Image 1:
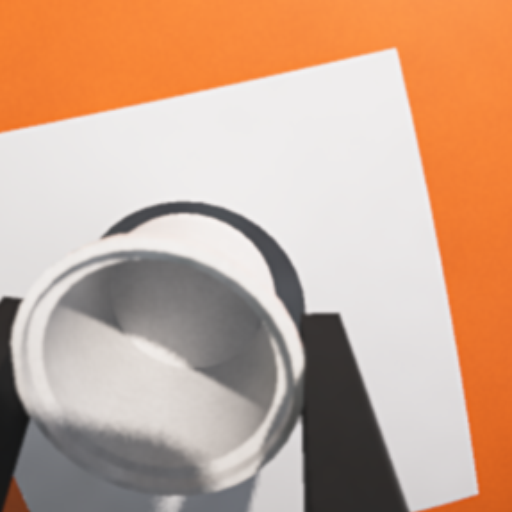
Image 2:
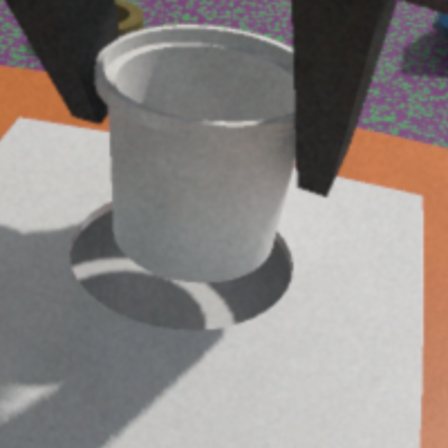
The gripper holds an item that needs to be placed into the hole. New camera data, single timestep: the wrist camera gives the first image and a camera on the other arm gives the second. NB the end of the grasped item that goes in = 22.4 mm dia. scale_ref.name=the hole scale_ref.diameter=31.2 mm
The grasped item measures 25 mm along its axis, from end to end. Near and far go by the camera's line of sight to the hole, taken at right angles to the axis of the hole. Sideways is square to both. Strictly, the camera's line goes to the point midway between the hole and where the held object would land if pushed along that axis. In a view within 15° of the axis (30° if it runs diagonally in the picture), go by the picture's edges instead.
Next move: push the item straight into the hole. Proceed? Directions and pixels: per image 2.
Yes. It's lined up and straight, so slide it straight in.
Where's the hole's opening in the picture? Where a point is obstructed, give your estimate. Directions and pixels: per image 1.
[189, 311]
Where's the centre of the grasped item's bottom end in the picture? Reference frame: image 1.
[188, 296]
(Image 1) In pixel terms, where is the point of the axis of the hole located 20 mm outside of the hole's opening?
[164, 375]
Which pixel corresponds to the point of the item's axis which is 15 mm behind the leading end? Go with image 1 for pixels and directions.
[169, 339]
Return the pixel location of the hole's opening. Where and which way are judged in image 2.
[182, 252]
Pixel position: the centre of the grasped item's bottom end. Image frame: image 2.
[193, 231]
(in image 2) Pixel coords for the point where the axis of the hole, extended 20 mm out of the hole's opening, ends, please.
[195, 127]
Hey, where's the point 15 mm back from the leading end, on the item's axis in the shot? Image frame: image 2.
[203, 139]
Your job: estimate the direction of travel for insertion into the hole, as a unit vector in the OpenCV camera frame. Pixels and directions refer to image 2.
[-0.07, 0.72, 0.69]
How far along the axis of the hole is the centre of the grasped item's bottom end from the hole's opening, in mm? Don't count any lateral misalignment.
1.9 mm
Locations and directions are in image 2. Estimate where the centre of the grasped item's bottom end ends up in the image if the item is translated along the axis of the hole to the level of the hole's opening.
[192, 241]
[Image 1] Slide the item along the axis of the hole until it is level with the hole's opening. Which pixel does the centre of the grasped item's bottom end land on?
[190, 291]
